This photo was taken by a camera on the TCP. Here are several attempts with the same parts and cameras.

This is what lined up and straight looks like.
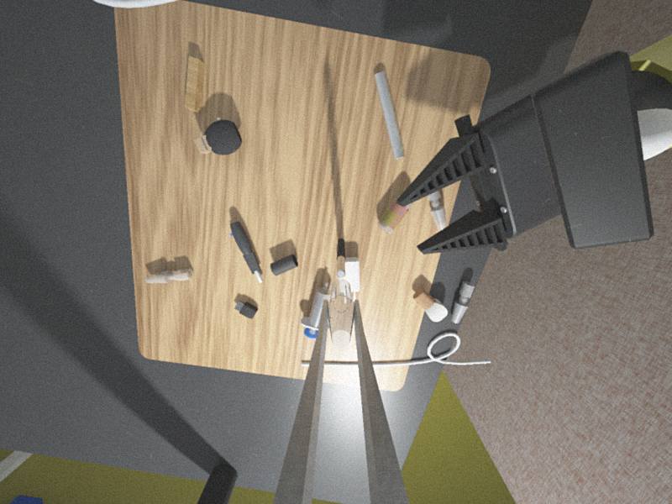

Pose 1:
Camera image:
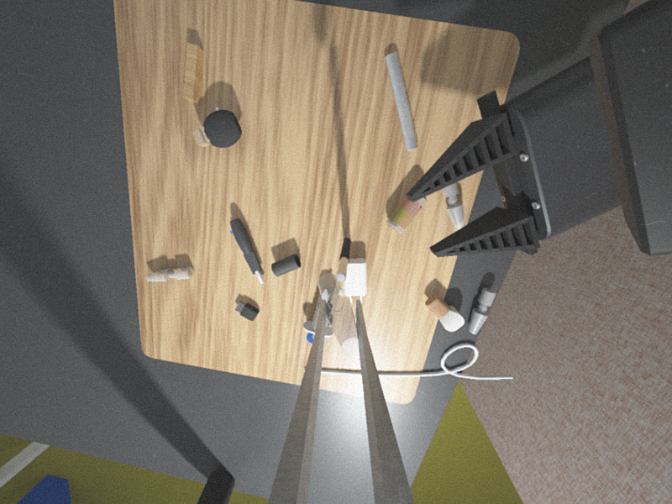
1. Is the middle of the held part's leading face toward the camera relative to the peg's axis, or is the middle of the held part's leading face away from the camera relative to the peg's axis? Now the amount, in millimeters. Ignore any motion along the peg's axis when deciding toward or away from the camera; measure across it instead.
away, 2.0 mm

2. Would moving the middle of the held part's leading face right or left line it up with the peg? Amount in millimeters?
right, 8.9 mm

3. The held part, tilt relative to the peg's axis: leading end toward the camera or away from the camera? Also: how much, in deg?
toward, 6 deg
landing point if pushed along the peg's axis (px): (328, 277)
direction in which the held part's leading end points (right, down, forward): [-0.25, -0.42, 0.88]
